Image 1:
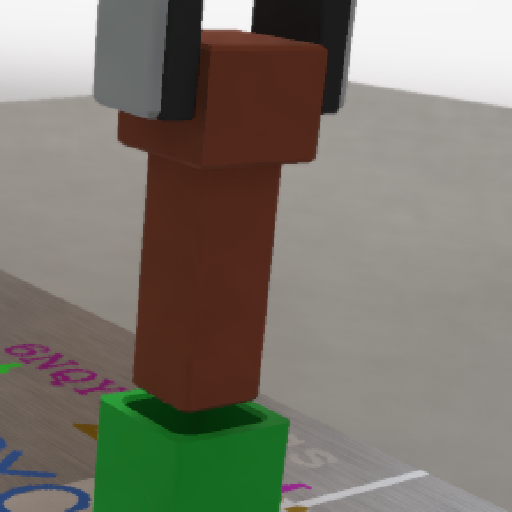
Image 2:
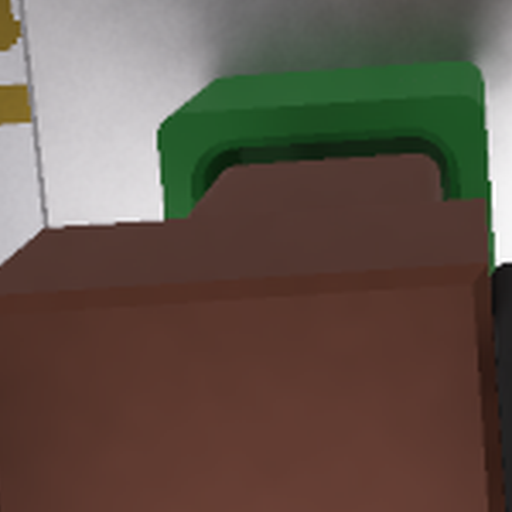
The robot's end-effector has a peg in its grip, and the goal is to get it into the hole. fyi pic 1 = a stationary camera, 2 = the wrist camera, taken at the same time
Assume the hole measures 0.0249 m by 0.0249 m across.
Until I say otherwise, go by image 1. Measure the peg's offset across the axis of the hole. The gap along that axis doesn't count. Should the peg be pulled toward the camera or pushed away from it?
pushed
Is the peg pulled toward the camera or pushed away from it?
pulled
